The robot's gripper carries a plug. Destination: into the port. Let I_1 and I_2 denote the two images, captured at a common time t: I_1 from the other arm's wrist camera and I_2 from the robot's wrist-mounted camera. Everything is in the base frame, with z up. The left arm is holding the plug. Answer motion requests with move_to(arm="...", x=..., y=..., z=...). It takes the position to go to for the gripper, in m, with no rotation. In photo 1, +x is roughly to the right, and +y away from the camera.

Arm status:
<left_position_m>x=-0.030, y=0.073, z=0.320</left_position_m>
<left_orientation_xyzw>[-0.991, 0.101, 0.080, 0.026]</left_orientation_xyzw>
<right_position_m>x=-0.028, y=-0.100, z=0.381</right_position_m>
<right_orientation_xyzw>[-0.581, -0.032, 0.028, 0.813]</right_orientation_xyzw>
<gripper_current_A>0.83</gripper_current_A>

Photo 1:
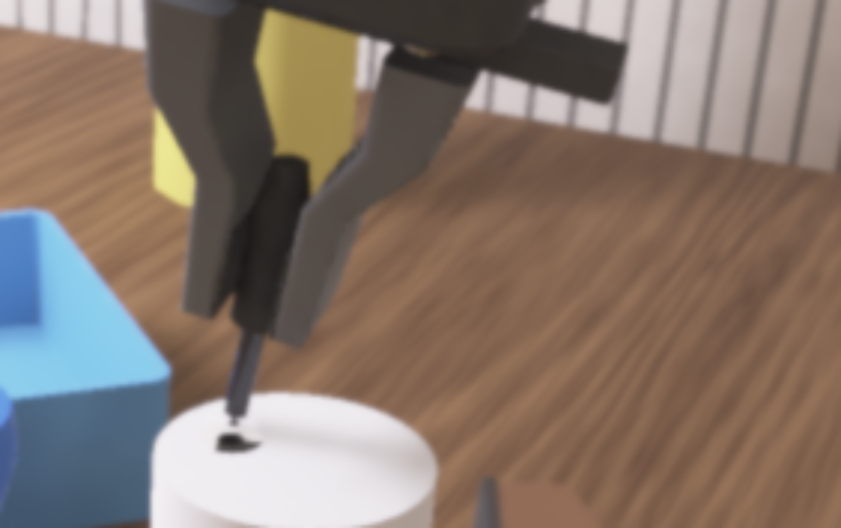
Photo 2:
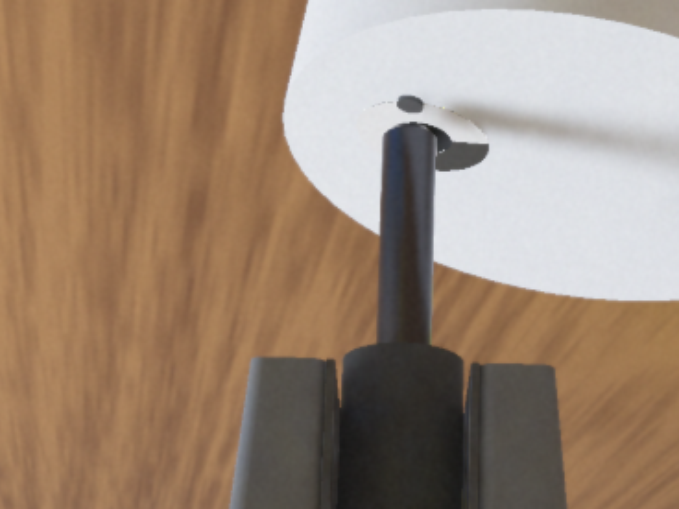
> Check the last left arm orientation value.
[-0.991, 0.101, 0.080, 0.026]
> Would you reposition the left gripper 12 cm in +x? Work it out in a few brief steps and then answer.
Now at x=-0.030, y=0.073, z=0.320
Move by x=0.120, y=0.000, z=0.000
x: -0.030 + 0.120 = 0.090
y: 0.073 + 0.000 = 0.073
z: 0.320 + 0.000 = 0.320
So: move_to(arm="left", x=0.090, y=0.073, z=0.320)
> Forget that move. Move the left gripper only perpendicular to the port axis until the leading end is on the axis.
move_to(arm="left", x=-0.030, y=0.069, z=0.320)
